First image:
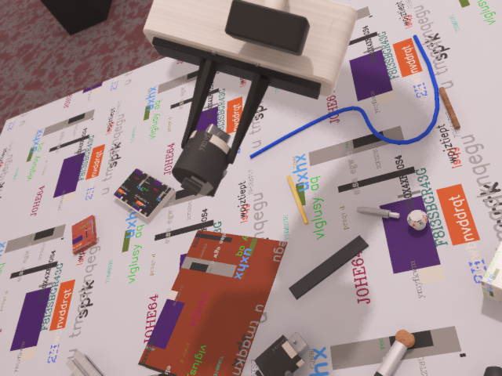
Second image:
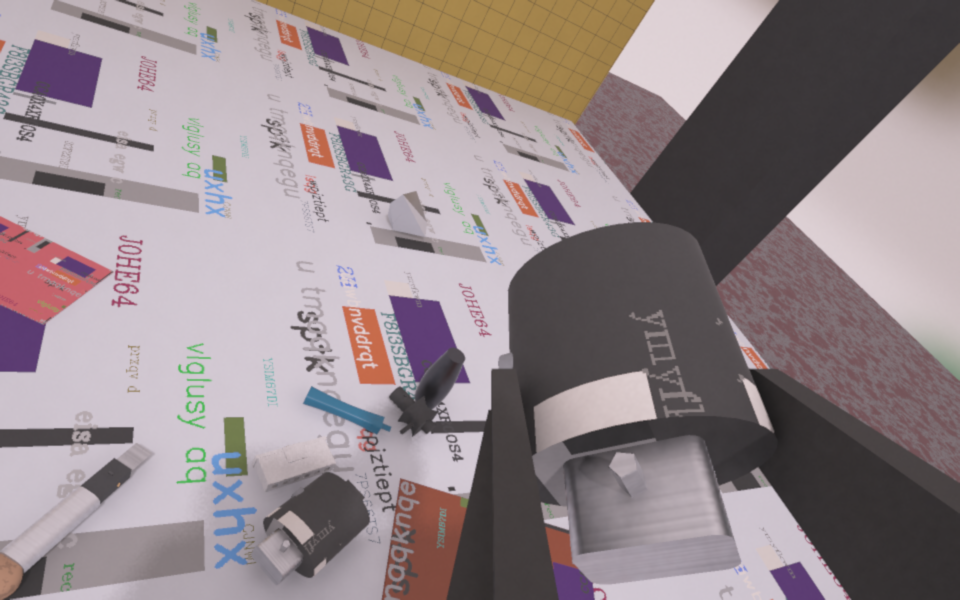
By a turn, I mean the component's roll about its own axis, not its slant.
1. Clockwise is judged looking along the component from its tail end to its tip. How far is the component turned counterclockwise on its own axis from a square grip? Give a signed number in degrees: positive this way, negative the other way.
25
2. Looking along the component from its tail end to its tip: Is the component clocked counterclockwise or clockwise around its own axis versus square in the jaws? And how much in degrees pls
Counterclockwise, 25 degrees
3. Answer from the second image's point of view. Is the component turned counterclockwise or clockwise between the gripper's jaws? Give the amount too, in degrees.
Counterclockwise, 25 degrees
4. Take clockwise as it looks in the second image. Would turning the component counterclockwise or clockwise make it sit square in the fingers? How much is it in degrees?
Clockwise, 25 degrees
